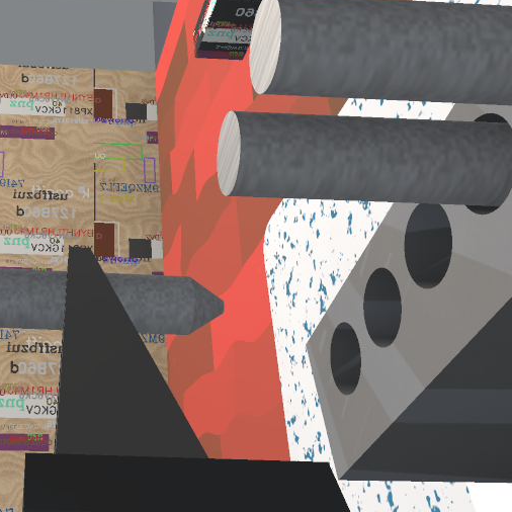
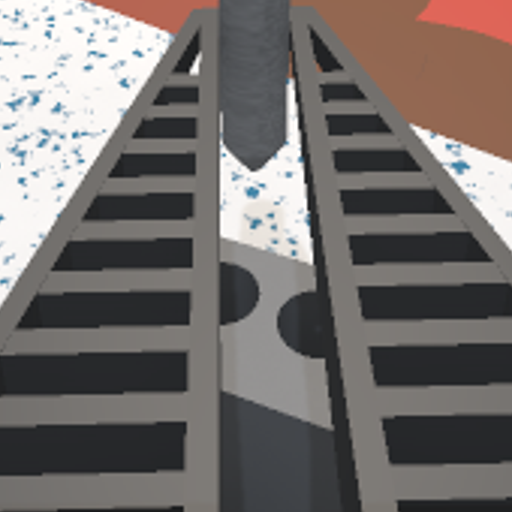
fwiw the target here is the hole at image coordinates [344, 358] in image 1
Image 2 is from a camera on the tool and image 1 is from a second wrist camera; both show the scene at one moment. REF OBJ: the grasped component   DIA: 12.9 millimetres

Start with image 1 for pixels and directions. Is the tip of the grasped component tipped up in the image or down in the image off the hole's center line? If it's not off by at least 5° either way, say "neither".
neither
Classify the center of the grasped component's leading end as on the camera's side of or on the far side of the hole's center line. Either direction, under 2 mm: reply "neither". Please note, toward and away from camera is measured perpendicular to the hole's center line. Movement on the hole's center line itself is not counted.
far side
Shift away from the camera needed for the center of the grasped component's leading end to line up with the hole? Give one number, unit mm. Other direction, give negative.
-2.5
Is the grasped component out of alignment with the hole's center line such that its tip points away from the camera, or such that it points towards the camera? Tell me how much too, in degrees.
towards, 0.3°
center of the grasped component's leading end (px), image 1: x=222, y=307
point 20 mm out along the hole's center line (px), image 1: x=254, y=356
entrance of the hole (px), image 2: x=221, y=292
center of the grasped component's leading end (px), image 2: x=253, y=166
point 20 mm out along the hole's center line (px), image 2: x=219, y=221
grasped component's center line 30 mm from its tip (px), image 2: x=254, y=41
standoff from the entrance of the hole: 26.4 mm
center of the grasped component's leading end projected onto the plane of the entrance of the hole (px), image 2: x=254, y=260
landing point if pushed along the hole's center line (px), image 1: x=339, y=310
